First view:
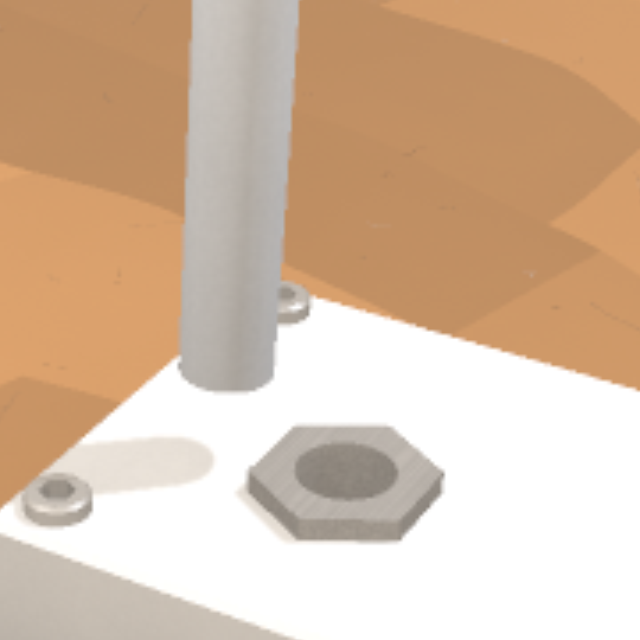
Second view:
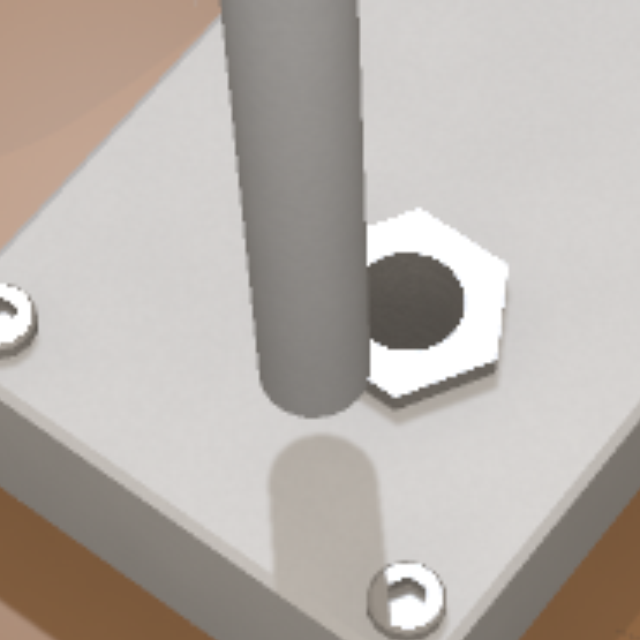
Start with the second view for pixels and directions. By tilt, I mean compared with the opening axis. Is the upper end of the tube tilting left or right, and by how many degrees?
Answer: Left, 3 degrees

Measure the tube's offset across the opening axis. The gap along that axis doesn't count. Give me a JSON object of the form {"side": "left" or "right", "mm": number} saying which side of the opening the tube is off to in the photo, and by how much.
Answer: {"side": "left", "mm": 8}

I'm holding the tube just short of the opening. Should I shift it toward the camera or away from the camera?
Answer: I should shift it away from the camera.

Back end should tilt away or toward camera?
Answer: toward

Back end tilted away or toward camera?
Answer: away

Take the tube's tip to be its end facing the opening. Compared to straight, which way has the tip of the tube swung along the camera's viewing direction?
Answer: Toward the camera
